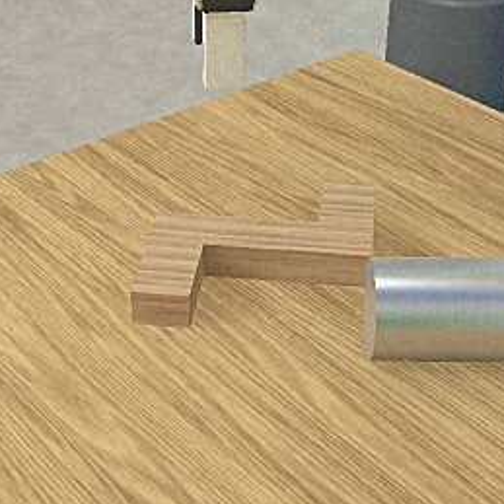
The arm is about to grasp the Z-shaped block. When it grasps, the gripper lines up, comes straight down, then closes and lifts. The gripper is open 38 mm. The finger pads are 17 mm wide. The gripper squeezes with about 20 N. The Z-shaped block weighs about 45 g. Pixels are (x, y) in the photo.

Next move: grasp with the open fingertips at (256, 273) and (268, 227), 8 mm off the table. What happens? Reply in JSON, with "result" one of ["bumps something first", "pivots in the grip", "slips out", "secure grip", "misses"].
{"result": "secure grip"}
